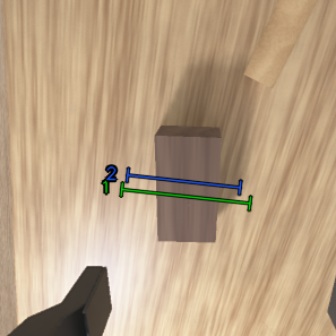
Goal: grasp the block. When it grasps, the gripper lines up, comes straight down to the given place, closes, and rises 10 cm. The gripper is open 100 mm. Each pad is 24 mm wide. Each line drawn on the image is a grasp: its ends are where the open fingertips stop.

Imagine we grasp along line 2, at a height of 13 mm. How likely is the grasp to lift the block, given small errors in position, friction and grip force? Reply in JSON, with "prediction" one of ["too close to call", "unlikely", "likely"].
{"prediction": "likely"}
